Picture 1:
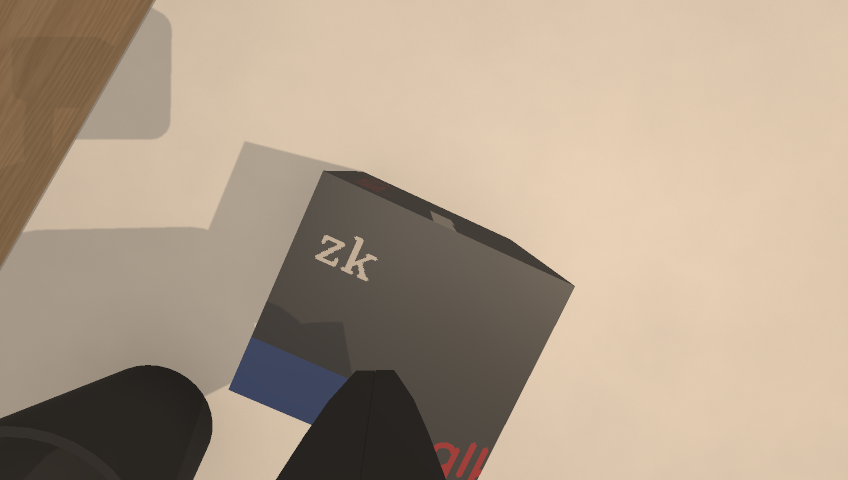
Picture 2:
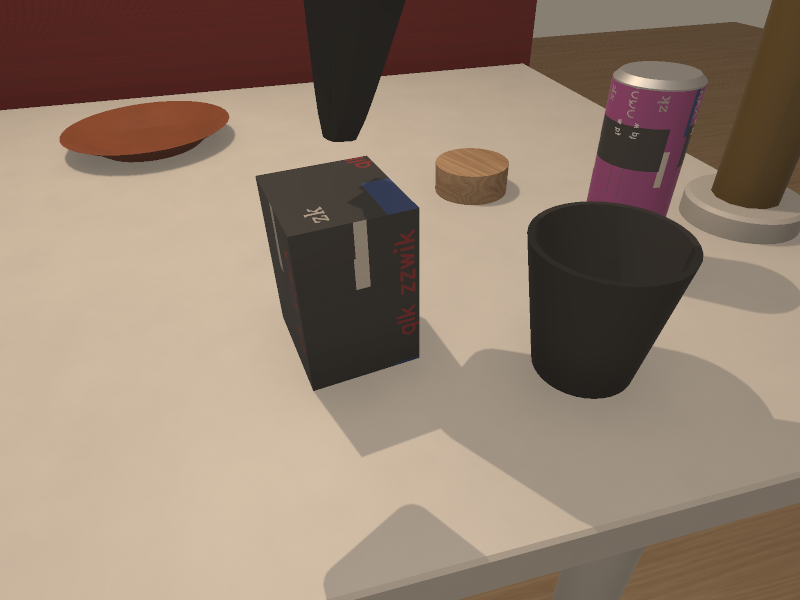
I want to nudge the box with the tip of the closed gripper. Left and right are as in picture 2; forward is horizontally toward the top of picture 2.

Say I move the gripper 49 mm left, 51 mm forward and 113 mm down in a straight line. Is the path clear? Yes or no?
No
